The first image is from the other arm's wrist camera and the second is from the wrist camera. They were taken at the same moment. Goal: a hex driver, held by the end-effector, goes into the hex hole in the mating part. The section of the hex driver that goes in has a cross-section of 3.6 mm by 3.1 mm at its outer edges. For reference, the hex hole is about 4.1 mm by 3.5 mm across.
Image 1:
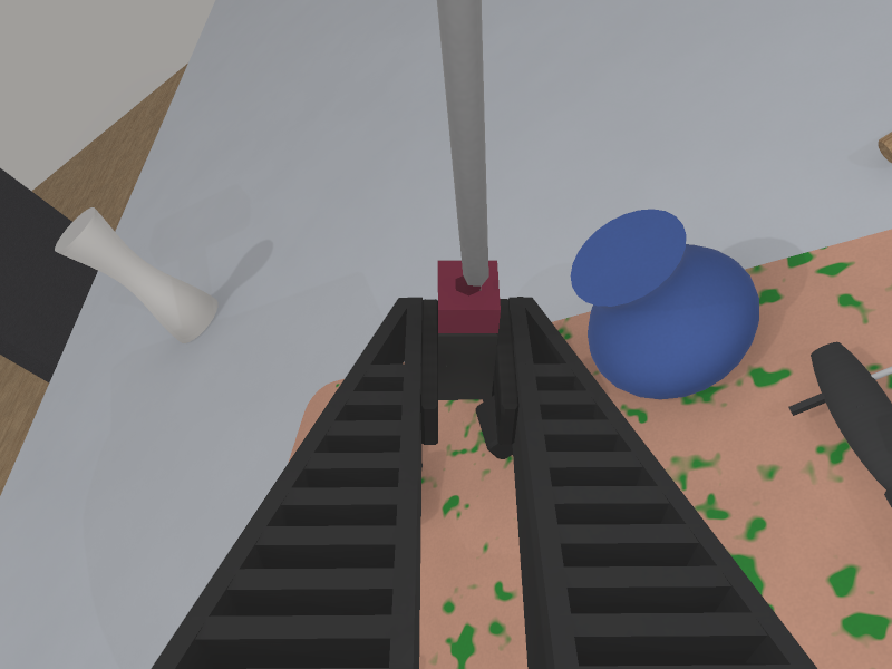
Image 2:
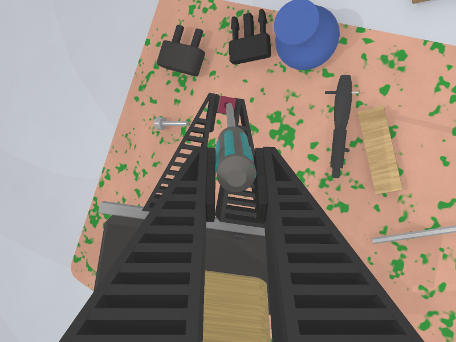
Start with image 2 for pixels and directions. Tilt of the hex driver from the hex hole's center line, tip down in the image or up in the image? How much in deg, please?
12° up
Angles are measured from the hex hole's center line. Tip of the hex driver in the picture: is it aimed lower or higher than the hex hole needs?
higher
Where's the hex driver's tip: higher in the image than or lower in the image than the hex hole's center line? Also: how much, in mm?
0 mm
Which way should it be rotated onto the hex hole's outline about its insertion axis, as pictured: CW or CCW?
CW
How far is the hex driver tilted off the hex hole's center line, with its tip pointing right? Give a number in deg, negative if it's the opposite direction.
6
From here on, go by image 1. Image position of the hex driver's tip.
[475, 276]
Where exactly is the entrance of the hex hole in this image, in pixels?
[468, 284]
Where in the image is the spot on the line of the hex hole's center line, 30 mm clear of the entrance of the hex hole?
[477, 101]
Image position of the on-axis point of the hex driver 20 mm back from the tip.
[470, 192]
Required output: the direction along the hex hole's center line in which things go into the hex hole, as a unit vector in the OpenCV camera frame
[-0.01, 0.59, 0.80]
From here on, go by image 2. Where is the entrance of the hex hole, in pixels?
[227, 105]
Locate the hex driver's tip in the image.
[229, 105]
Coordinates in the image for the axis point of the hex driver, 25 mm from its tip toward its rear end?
[230, 115]
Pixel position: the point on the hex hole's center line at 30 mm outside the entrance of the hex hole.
[235, 104]
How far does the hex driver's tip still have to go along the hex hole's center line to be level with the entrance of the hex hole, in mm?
2 mm
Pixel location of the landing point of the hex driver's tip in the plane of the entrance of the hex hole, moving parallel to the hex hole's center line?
[228, 105]
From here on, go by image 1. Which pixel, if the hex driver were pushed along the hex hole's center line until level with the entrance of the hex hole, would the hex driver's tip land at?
[475, 285]
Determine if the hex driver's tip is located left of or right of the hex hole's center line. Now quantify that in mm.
1 mm right
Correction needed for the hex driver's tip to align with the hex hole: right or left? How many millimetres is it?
1 mm left
